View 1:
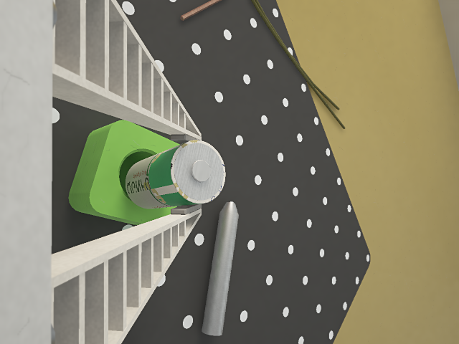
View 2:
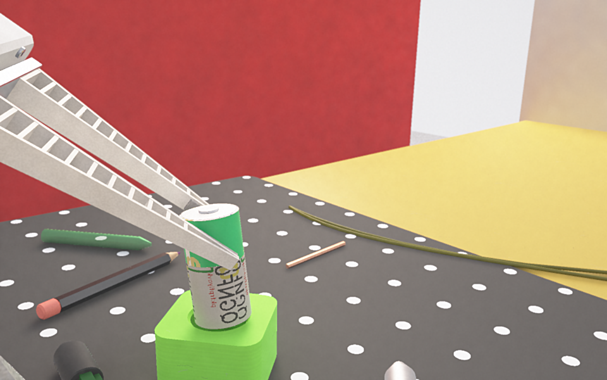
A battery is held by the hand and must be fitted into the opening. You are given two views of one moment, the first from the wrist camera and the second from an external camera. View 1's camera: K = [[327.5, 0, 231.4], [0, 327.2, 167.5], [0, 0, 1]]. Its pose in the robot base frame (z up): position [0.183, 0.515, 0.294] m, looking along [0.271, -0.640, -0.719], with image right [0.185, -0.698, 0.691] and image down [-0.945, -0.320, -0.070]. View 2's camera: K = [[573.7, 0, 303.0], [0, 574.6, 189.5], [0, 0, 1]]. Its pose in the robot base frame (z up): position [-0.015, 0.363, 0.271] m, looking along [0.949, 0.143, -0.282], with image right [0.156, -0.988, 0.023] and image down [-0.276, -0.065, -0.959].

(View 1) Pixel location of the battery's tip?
(149, 184)

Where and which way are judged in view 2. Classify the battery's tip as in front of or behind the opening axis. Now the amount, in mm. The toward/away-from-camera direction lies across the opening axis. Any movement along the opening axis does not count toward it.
4 mm in front

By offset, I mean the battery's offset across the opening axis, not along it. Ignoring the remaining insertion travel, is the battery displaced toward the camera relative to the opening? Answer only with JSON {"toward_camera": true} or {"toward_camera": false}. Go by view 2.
{"toward_camera": true}

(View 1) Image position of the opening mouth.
(144, 176)

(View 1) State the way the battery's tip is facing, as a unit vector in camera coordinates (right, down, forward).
[-0.61, 0.14, 0.78]

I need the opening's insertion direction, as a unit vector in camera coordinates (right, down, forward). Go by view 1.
[-0.69, 0.07, 0.72]

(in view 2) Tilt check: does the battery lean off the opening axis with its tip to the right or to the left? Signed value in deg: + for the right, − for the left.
6.2

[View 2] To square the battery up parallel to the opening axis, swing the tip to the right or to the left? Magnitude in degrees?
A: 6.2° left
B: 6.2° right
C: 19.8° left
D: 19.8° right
A

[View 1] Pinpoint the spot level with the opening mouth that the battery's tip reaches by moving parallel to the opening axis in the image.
(148, 184)

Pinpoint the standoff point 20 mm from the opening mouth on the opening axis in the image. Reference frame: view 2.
(218, 275)

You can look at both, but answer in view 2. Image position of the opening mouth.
(219, 315)

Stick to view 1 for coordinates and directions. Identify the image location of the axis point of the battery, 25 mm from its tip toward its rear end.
(171, 178)

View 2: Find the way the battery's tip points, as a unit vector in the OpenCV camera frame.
[0.10, 0.97, 0.23]

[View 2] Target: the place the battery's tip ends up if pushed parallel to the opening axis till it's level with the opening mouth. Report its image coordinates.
(223, 319)

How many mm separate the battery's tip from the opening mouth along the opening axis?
2 mm

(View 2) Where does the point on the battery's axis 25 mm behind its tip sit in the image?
(216, 265)

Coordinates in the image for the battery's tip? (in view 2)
(223, 316)

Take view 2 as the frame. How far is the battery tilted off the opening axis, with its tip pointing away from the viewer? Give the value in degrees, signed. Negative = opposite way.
-3.9

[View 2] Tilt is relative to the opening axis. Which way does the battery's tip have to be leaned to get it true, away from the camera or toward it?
Away

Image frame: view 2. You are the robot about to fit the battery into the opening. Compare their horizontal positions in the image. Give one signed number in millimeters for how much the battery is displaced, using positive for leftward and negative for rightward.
-2 mm

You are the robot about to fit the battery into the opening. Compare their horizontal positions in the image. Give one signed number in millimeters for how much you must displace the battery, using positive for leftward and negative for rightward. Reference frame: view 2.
+2 mm

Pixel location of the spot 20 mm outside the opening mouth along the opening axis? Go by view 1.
(165, 174)
